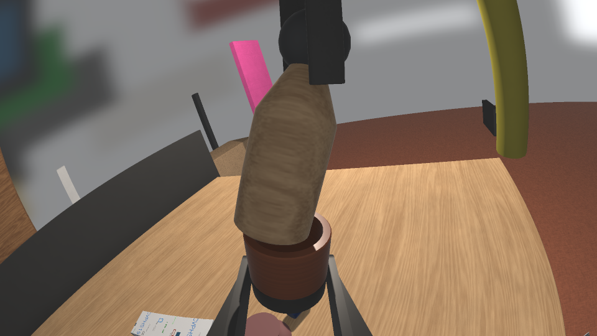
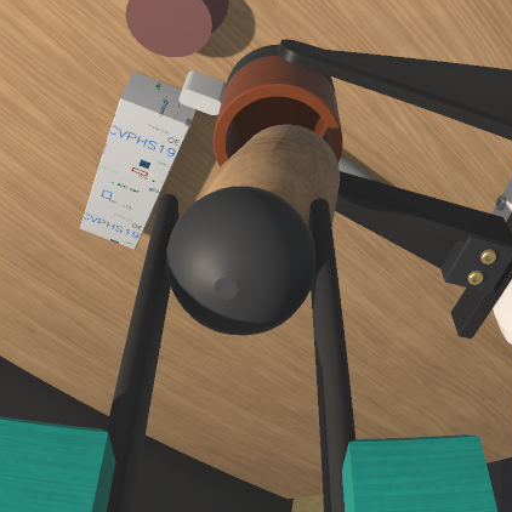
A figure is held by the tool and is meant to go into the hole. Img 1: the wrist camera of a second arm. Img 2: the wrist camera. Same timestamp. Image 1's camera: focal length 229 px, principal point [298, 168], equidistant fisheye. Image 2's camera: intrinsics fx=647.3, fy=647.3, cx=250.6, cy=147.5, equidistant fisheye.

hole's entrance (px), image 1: [287, 228]
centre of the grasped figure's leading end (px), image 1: [271, 226]
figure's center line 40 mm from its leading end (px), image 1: [301, 97]
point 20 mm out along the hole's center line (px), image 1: [286, 173]
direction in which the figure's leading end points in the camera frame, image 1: [-0.23, 0.96, 0.16]
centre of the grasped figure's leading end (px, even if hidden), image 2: [287, 176]
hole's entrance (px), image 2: [277, 145]
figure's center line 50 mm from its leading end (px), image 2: [250, 244]
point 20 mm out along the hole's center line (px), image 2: [275, 188]
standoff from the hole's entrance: 4 mm
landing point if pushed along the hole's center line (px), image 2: [287, 168]
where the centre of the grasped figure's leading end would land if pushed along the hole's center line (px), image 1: [272, 235]
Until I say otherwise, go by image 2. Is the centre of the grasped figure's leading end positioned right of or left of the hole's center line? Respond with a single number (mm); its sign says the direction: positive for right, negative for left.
2
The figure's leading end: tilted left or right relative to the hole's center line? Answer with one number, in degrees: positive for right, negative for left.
6.7
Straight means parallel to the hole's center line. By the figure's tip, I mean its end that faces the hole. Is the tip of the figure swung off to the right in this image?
Yes.
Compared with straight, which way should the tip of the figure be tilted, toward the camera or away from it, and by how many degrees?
Toward the camera, 16.4°
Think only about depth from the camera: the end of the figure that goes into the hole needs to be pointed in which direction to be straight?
Toward the camera
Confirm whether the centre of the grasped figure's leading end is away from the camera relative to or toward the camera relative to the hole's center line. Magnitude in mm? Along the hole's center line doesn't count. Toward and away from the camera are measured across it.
away, 6 mm
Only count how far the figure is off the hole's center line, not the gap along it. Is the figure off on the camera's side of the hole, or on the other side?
the other side
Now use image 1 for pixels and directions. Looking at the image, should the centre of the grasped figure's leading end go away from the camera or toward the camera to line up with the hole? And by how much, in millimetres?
away, 4 mm
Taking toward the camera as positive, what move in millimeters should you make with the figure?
-4 mm
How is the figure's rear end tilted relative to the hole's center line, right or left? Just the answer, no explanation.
right
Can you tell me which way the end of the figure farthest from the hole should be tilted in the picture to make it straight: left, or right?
Left
